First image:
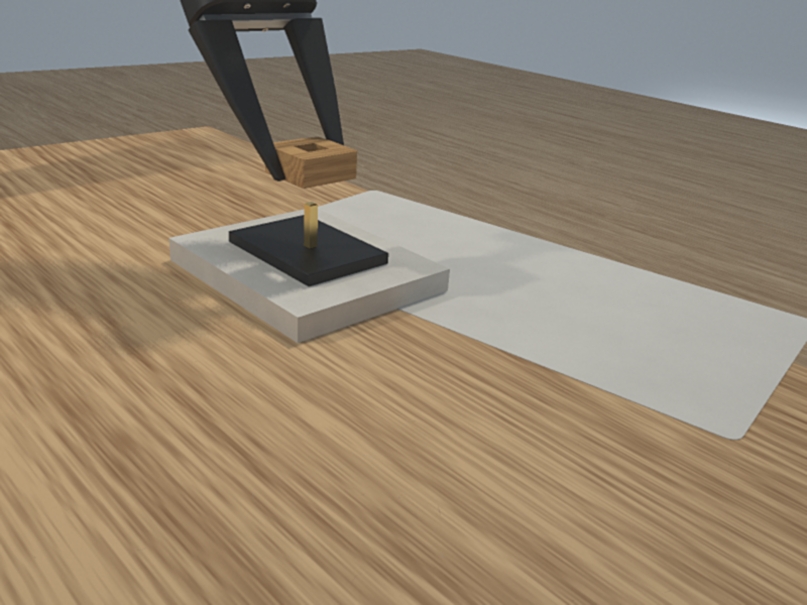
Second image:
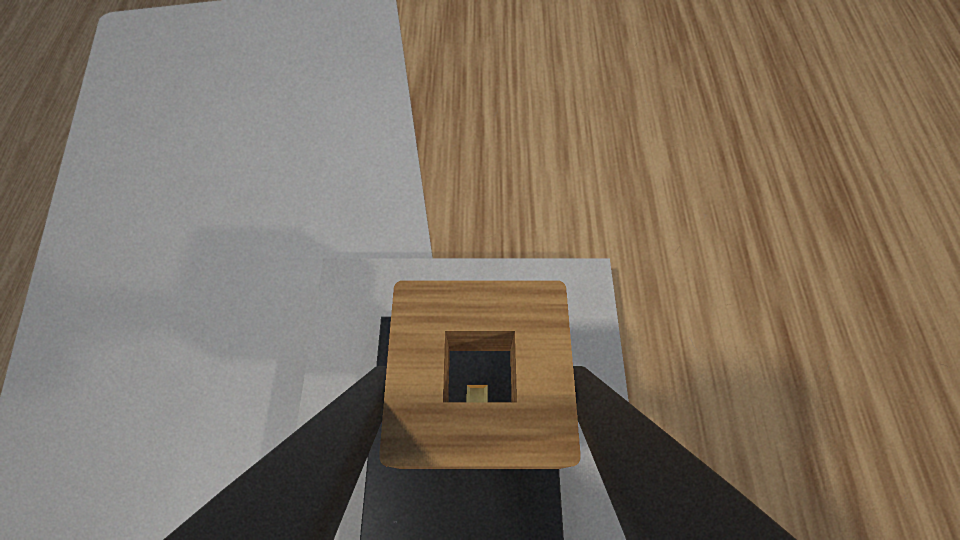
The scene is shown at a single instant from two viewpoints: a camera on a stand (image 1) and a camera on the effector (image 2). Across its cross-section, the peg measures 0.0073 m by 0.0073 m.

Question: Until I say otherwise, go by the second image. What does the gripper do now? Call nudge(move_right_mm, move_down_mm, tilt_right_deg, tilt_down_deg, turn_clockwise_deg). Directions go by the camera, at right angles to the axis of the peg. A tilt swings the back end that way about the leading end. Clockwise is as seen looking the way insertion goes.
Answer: nudge(-1.0, 0.4, 0, 0, 0)
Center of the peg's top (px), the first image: [311, 203]
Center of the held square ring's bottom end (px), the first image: [310, 175]
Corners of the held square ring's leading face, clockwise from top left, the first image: [263, 171], [317, 162], [357, 178], [303, 188]
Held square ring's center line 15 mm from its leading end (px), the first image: [311, 155]
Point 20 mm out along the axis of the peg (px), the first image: [311, 177]
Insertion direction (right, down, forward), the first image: [-0.06, 0.90, 0.43]
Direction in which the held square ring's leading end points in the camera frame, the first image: [-0.07, 0.90, 0.43]
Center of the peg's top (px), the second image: [477, 395]
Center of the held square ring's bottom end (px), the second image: [479, 381]
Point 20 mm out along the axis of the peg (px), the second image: [476, 383]
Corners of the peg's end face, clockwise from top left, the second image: [470, 387], [484, 387], [484, 402], [469, 402]
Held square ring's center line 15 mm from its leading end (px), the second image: [480, 370]
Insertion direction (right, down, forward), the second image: [0.00, 0.42, 0.91]
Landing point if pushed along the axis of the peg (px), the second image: [479, 394]
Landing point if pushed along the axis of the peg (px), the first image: [310, 203]
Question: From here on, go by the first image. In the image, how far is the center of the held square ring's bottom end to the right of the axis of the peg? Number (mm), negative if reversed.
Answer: -1
